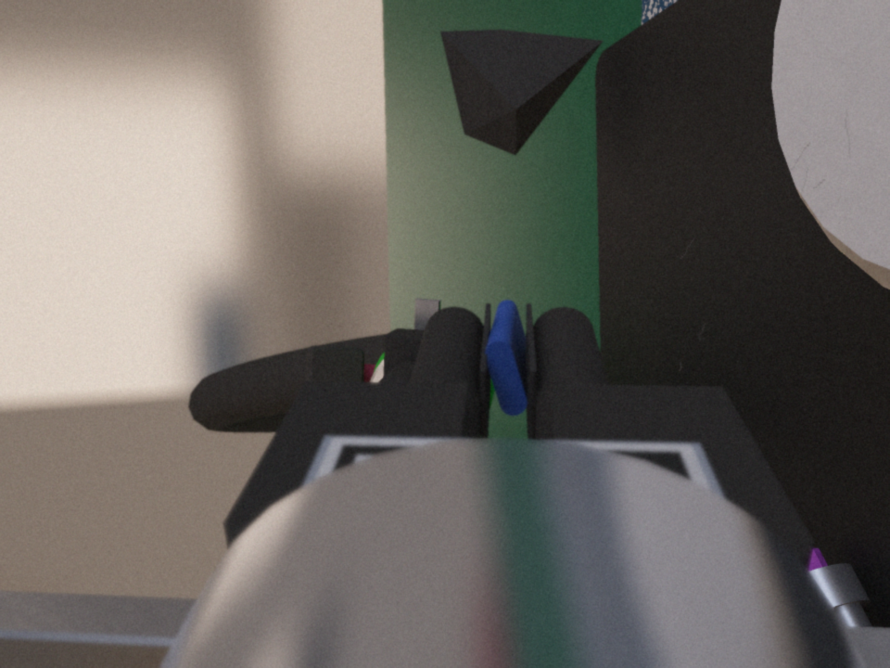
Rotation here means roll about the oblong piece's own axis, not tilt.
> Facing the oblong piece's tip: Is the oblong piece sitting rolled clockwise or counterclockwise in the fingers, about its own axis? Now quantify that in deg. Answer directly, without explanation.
16.4 degrees clockwise

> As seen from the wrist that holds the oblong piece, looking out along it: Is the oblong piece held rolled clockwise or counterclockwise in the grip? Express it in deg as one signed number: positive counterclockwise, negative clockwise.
16.4

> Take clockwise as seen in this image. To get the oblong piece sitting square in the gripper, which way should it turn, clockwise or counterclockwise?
clockwise

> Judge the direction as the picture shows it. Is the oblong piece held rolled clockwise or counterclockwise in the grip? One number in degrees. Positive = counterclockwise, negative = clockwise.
16.4
